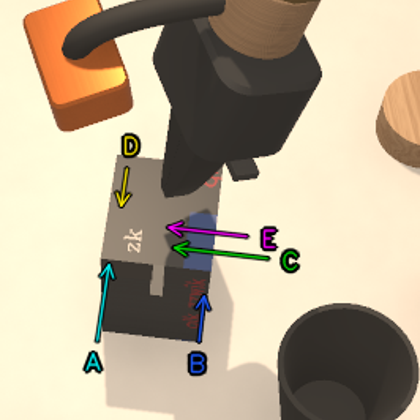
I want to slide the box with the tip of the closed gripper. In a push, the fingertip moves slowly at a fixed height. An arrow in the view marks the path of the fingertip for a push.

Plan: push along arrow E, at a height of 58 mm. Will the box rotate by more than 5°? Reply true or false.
true
